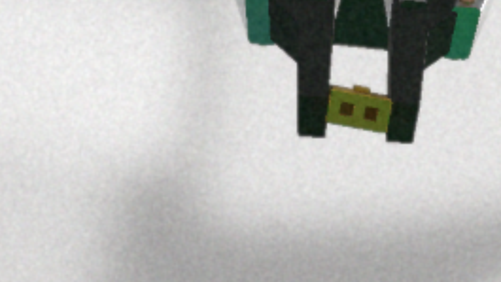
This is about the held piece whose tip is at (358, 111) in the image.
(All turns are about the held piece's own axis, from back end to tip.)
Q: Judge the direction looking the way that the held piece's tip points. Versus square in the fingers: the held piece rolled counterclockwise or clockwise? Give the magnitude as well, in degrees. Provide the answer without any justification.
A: Counterclockwise, 7°
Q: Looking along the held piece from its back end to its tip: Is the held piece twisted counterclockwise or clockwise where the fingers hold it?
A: Counterclockwise
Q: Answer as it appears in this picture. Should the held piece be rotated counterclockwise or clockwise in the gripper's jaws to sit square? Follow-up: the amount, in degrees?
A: Counterclockwise, 7°
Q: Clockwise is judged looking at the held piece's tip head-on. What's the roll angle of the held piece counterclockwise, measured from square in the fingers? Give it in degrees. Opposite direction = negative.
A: -7
